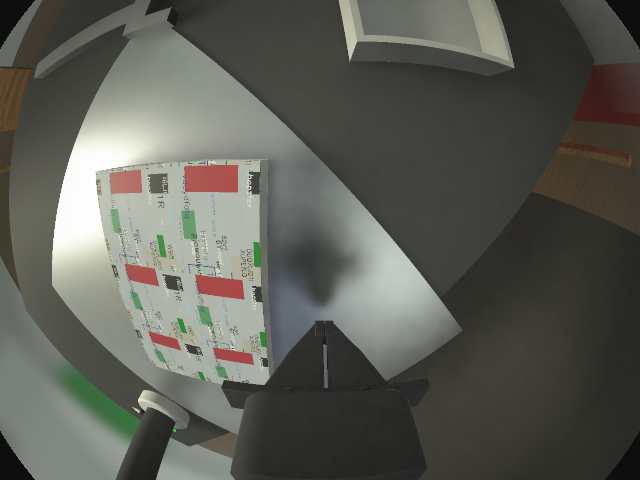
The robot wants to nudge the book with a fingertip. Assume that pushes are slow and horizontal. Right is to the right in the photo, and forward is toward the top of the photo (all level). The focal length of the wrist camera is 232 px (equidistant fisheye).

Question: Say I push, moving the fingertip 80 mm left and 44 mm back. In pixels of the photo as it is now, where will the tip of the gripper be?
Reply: (229, 358)

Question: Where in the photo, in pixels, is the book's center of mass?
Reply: (184, 295)

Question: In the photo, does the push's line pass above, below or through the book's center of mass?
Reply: Below it

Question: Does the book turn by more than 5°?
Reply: Yes

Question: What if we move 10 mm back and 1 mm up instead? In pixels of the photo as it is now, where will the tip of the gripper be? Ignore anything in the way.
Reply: (324, 336)
